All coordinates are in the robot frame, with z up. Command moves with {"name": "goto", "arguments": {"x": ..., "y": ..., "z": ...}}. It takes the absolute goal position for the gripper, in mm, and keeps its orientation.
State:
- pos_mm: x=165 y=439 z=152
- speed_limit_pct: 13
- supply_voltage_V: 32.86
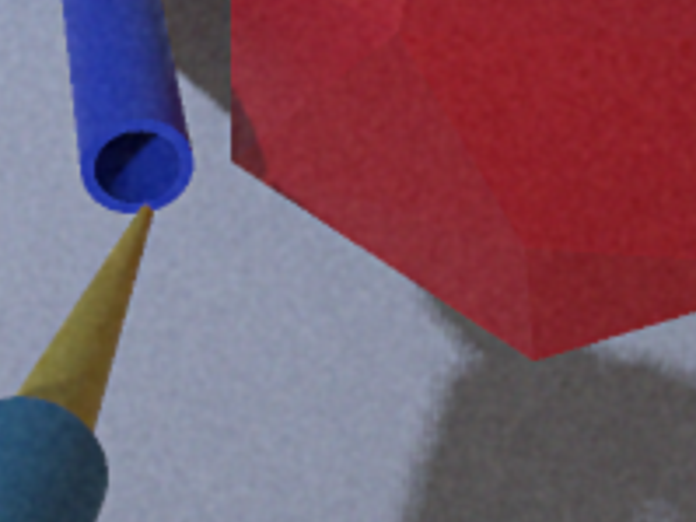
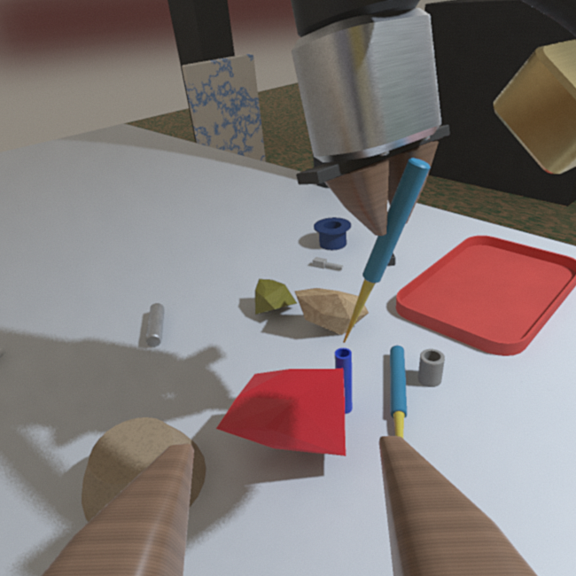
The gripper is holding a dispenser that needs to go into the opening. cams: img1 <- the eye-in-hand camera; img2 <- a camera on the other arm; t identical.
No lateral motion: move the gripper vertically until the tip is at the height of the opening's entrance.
{"name": "goto", "arguments": {"x": 165, "y": 439, "z": 141}}

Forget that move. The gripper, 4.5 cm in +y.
{"name": "goto", "arguments": {"x": 165, "y": 484, "z": 152}}

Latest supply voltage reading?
32.86 V
